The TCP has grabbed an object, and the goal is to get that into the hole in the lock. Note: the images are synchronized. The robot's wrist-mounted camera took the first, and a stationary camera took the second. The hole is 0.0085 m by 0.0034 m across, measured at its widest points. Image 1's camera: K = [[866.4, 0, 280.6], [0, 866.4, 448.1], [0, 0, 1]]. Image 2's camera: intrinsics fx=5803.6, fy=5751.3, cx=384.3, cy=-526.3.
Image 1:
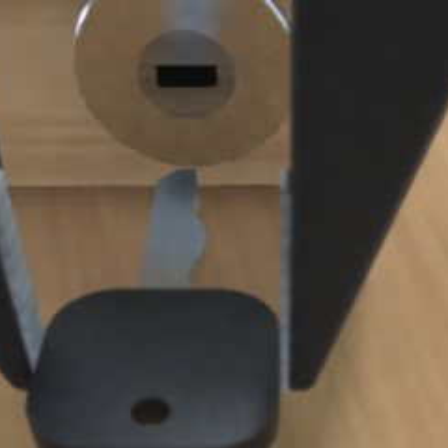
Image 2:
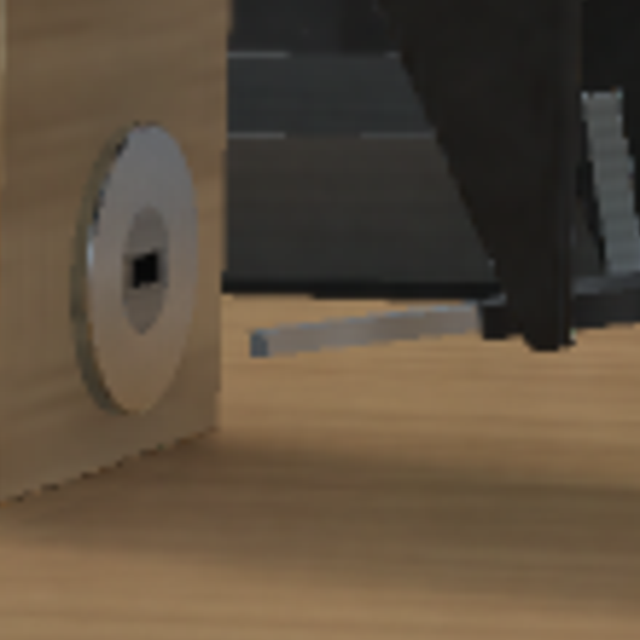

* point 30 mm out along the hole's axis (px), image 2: (408, 286)
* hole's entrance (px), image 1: (186, 76)
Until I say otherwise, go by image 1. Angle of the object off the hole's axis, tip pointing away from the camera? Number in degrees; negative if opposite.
10
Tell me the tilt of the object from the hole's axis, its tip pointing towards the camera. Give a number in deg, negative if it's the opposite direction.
-10
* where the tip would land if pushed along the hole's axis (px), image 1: (192, 120)
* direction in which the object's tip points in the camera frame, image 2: [-0.93, 0.16, 0.34]
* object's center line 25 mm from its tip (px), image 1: (172, 285)
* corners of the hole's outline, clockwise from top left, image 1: (154, 65), (216, 64), (218, 87), (157, 87)
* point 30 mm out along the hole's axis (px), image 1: (173, 225)
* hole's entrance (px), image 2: (145, 269)
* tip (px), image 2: (253, 343)
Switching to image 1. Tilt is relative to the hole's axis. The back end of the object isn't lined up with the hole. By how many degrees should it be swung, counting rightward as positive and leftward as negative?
+2°
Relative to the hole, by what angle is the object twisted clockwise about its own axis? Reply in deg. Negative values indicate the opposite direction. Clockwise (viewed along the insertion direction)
0
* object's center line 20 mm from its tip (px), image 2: (428, 322)
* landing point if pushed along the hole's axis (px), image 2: (144, 335)
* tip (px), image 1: (188, 177)
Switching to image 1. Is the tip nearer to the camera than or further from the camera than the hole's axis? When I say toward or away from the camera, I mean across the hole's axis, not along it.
further
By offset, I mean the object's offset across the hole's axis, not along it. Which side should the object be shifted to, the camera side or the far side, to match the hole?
The camera side, 7.0 mm.
